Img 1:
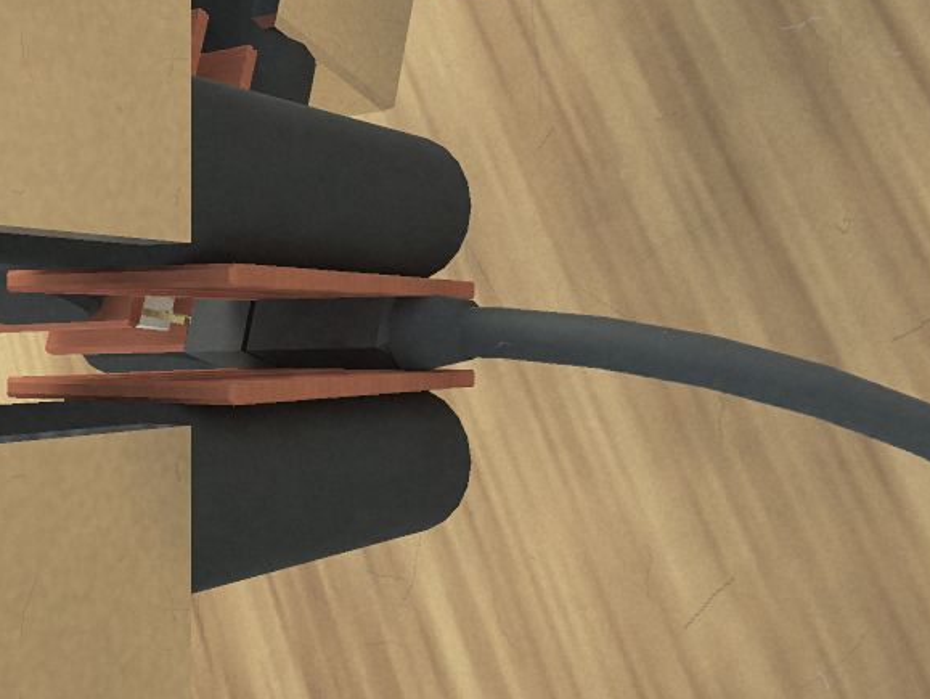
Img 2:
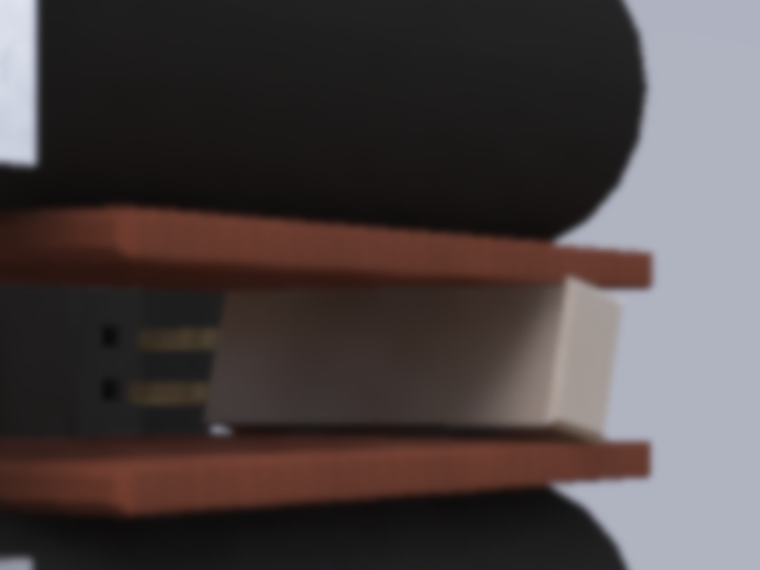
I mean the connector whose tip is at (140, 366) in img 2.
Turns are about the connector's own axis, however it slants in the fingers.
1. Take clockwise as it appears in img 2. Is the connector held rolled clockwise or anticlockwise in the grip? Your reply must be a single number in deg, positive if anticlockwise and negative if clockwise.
-13
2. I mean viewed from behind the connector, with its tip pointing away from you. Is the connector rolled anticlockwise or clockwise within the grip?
clockwise
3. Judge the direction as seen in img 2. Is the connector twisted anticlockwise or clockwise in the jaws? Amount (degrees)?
clockwise, 13°
